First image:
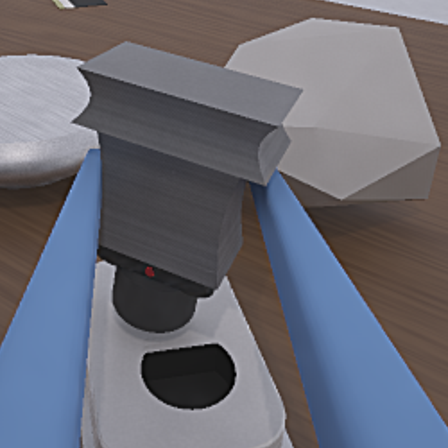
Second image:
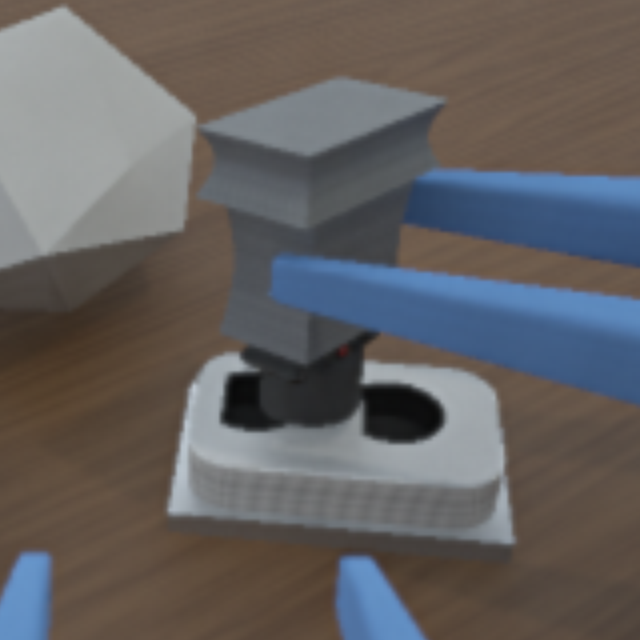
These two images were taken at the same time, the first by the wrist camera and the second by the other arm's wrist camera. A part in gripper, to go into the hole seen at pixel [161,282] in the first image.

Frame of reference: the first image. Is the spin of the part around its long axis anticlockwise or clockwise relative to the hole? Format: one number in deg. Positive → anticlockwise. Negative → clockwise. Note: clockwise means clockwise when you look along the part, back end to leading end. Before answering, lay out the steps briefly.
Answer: Across its leading end, its midline runs from (117, 289) to (189, 319)
Matched to the hole, that would run from (113, 305) to (191, 303)
So it's rolled about 35° clockwise
=> -35
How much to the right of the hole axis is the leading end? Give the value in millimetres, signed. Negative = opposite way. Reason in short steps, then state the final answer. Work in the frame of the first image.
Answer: Leading end at (152, 304), hole at (161, 282)
Gap along the axis ≈ 3.8 mm
Pushed straight in, it lands at (152, 316)
Its miss has a component of 7.7 px to the left
Scale that way ≈ 3.89 px/mm
Offset = 7.7 / 3.89 = 2.0 mm
=> -2.0
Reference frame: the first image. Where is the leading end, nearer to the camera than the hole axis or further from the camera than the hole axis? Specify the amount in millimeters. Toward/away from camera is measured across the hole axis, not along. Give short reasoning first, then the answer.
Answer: The first image: leading end at (152, 304), hole at (161, 282)
The second image: leading end at (308, 403), hole at (253, 400)
Let g be the gap along the axis, d the offset away from the first image's camera, and s the offset to the right in the first image
s ≈ -2.0 mm
In the first image it looks -5.1 mm out along the axis: 0.76 g + 0.65 d = -5.1
In the second image it looks 11.3 mm across the axis (right is positive): -0.97 d + 0.26 s = 11.3
Solving: g = 3.7 mm, d = -12.2 mm
=> Nearer, 12.2 mm
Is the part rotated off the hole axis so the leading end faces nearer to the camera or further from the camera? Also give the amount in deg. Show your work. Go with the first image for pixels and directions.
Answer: Leading end at (152, 304)
50 mm back along its center line: (185, 120)
If it were straight, that would be at (158, 123)
The difference has a component of 6.1 px further from the camera
At about 2.11 px/mm, that's 6.1 / 2.11 = 2.9 mm
Its back end leans asin(2.9 / 50) = 3° that way, so its leading end points nearer to the camera
=> Nearer, 3 deg
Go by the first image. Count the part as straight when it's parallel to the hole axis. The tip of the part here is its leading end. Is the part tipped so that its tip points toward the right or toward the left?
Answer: Its tip points toward the left.
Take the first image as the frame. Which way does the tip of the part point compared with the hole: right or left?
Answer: Left
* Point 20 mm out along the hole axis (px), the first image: (163, 220)
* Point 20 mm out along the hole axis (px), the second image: (258, 319)
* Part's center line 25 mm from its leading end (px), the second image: (315, 290)
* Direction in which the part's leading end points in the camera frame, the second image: [0.01, 0.87, 0.49]
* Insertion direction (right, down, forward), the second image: [0.00, 0.80, 0.60]
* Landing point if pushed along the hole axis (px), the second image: (307, 418)
